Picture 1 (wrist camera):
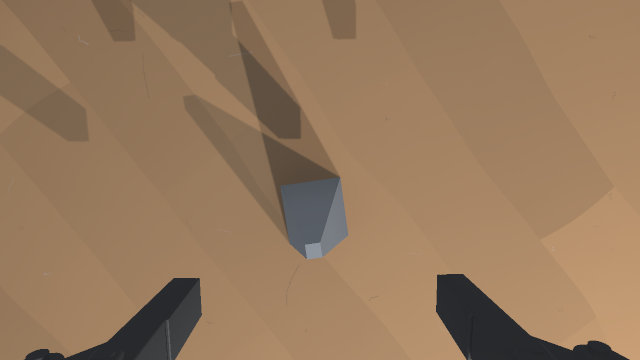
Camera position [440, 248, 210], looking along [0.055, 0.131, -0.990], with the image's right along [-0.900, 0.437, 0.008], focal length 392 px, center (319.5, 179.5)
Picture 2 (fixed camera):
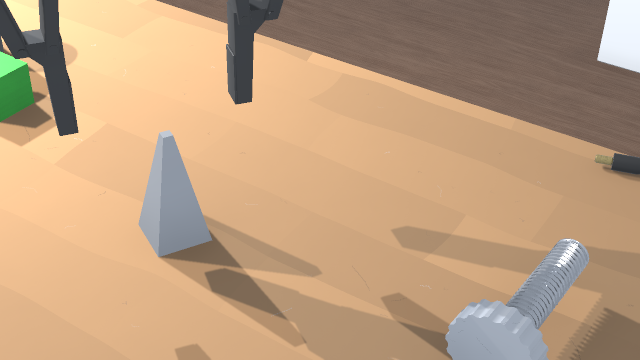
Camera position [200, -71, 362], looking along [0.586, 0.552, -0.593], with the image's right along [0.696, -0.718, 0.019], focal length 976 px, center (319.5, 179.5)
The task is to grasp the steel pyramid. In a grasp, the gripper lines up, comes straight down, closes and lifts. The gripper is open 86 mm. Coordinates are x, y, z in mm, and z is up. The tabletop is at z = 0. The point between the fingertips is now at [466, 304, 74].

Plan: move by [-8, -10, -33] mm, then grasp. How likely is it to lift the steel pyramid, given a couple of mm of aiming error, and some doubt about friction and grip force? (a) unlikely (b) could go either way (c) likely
c

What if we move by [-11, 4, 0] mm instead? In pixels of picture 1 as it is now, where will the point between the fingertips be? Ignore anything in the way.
[352, 292]
